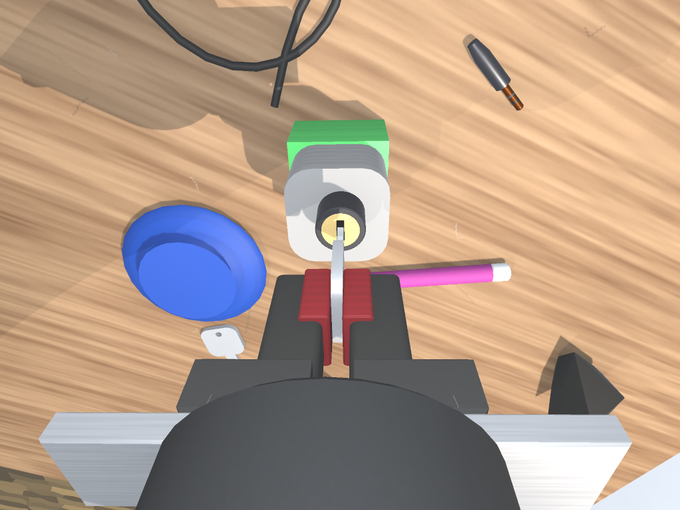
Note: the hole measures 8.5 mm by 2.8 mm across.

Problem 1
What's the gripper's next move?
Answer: It's lined up and straight, so push it straight in.
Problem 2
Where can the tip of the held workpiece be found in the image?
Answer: (340,230)
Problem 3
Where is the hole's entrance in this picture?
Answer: (340,230)
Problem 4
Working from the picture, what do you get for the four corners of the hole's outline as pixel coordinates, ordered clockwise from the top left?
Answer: (336,220), (344,219), (344,240), (336,240)
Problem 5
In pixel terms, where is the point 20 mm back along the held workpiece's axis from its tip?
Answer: (339,263)
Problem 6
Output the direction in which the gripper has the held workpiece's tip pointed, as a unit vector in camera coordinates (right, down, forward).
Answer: [0.02, -0.56, 0.83]
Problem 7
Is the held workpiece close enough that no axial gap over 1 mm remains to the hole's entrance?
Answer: yes
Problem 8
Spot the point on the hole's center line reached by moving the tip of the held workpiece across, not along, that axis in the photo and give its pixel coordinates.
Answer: (340,230)
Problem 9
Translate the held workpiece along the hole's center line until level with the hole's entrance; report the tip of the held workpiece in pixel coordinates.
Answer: (340,230)
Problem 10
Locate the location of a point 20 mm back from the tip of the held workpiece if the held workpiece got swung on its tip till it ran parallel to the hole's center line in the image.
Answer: (339,263)
